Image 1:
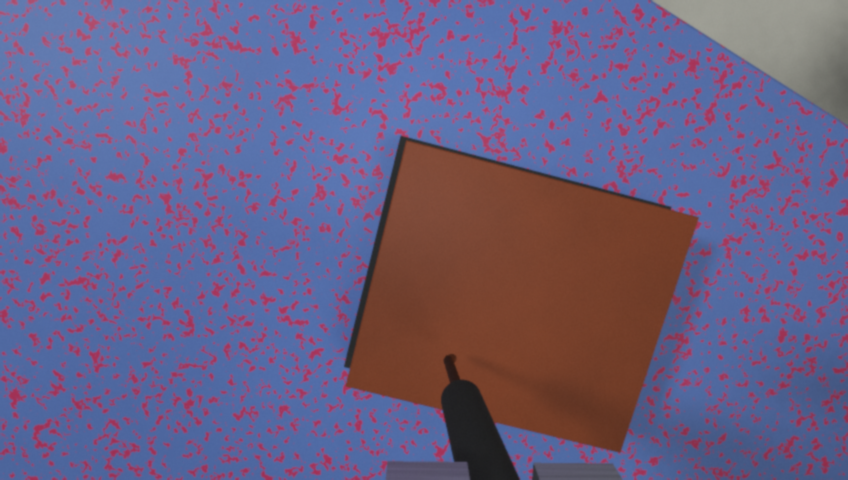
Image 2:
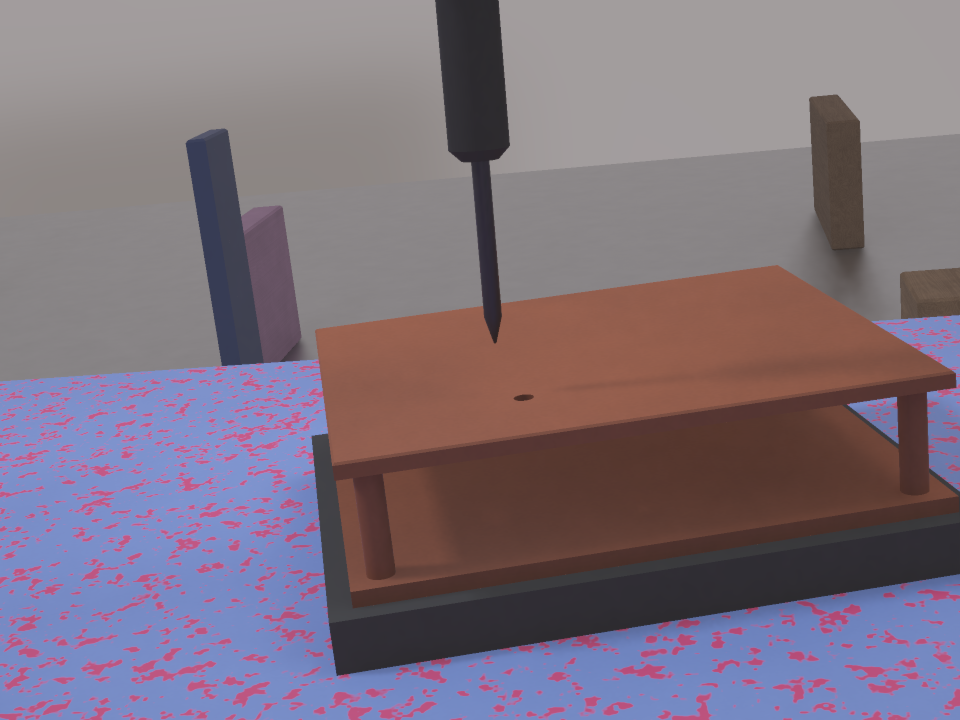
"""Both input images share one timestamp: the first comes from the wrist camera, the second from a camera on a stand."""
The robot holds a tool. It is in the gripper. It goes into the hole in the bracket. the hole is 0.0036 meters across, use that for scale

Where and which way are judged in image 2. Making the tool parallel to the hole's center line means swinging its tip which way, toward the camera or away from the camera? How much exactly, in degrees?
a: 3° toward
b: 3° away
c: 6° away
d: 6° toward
b

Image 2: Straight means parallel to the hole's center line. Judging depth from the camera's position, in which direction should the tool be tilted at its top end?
Toward the camera's position
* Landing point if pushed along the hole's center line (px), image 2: [500, 394]
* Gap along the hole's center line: 9.5 mm

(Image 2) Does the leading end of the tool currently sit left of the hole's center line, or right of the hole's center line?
Left

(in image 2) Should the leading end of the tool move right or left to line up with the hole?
Right
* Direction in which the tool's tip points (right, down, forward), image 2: [0.08, 0.97, 0.22]
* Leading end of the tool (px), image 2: [495, 343]

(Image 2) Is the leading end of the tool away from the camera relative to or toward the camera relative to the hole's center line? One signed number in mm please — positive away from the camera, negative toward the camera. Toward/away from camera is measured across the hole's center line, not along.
3.5
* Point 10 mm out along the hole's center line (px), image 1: [453, 369]
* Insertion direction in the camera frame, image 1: [0.00, -0.12, 0.99]
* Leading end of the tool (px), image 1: [446, 355]
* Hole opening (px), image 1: [451, 358]
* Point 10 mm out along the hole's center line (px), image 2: [518, 343]
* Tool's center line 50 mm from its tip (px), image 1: [471, 430]
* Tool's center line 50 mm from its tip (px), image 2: [471, 54]
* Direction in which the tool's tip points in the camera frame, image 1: [-0.05, -0.08, 1.00]
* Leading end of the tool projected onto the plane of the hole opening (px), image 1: [444, 346]
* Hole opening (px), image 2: [523, 397]

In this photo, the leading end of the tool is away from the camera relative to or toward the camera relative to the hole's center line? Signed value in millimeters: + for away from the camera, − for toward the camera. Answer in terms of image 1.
-5.1

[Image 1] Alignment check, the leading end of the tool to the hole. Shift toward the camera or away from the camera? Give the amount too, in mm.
Away, 5.1 mm
